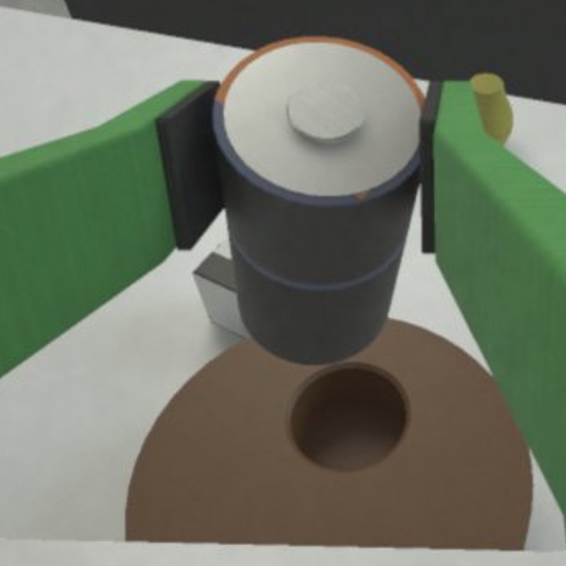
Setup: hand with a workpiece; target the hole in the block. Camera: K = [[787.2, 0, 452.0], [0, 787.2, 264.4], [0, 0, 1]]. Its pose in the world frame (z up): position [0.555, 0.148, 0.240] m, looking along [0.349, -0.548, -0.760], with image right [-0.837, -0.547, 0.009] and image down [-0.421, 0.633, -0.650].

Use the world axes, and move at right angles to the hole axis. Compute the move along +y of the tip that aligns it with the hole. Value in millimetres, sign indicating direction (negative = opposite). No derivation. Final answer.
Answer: -7.8

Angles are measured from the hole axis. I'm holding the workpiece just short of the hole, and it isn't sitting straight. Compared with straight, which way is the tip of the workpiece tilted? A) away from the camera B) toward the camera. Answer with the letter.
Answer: A

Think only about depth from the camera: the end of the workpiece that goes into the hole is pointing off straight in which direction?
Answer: Away from the camera

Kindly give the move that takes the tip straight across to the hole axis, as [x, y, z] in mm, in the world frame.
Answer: [4.9, -7.8, 0.0]

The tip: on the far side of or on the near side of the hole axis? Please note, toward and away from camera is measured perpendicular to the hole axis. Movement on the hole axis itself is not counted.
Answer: Near side

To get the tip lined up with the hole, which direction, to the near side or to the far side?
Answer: Far side

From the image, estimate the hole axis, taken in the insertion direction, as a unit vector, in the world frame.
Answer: [0.00, 0.00, -1.00]

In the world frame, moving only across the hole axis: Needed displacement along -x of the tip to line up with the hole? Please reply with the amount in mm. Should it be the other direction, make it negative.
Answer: -4.9

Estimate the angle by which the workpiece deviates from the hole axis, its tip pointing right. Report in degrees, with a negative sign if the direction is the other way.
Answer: -6

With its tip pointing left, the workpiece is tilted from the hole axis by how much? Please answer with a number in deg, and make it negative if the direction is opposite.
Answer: 6

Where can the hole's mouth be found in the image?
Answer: (348, 414)

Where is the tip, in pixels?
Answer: (315, 295)

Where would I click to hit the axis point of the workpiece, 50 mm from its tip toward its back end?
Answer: (322, 158)

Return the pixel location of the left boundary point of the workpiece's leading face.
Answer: (238, 306)

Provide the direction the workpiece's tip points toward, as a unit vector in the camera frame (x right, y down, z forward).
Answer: [-0.17, 0.48, 0.86]

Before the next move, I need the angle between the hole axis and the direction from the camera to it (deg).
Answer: 30 degrees

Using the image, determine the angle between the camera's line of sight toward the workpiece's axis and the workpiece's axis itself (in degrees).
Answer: 27 degrees

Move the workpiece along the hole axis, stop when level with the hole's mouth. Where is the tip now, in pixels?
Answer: (344, 443)

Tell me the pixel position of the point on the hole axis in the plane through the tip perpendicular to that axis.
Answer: (320, 263)

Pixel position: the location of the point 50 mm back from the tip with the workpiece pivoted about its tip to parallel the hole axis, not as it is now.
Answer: (279, 113)
